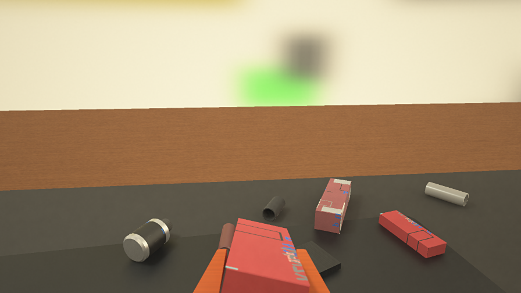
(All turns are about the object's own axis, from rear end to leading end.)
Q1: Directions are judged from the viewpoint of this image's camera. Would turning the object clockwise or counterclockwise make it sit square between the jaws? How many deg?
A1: 13° counterclockwise

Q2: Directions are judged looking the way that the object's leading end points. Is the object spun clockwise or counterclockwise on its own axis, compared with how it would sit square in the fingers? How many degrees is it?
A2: 13° clockwise
